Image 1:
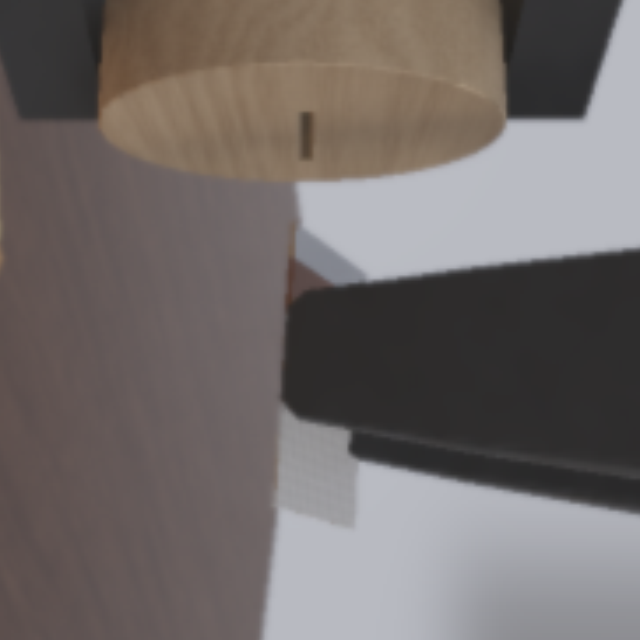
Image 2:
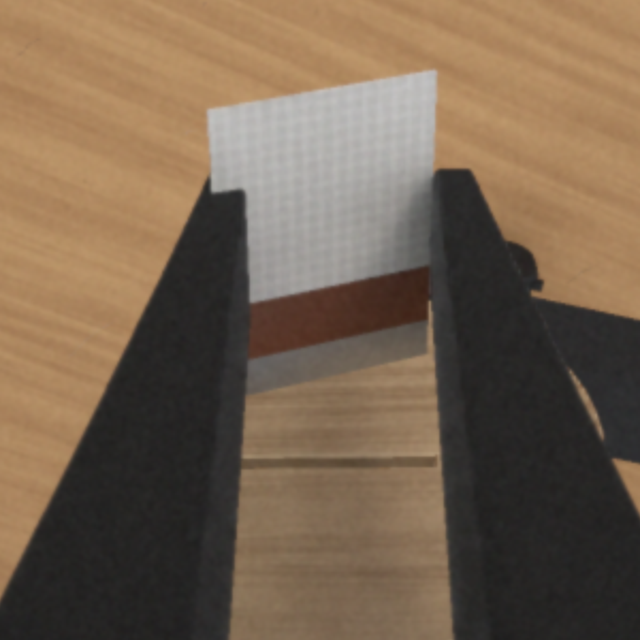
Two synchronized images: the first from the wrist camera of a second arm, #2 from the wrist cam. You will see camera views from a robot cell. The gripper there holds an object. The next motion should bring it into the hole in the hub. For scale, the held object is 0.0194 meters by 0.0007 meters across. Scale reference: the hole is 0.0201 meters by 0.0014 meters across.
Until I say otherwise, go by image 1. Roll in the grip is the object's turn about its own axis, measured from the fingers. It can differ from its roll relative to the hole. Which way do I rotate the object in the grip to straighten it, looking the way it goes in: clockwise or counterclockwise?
clockwise

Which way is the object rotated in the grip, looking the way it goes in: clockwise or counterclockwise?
counterclockwise

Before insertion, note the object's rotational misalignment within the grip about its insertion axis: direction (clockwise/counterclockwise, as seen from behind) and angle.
Counterclockwise, 19.7°

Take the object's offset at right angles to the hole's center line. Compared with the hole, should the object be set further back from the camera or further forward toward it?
Further back

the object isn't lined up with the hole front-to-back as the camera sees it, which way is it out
forward, toward the camera

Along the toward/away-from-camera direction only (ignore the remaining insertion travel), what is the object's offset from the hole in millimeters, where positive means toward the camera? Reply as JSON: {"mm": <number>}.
{"mm": 1.7}

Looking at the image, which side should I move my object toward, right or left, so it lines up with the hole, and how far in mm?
Left, 2.9 mm

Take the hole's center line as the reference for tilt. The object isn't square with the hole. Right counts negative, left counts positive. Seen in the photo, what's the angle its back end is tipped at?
3.6°

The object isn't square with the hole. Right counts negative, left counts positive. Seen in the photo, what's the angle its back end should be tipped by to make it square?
-3.6°

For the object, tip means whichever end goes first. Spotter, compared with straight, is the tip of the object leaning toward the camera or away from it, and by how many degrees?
Away from the camera, 7.0°

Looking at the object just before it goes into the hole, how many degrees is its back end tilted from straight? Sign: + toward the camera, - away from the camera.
+7.0°

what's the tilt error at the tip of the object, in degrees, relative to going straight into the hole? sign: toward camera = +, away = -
-7.0°

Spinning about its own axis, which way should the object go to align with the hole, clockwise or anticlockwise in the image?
It should go clockwise.

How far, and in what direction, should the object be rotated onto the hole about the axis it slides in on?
26.2 degrees clockwise

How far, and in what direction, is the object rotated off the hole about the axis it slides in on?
26.2 degrees counterclockwise
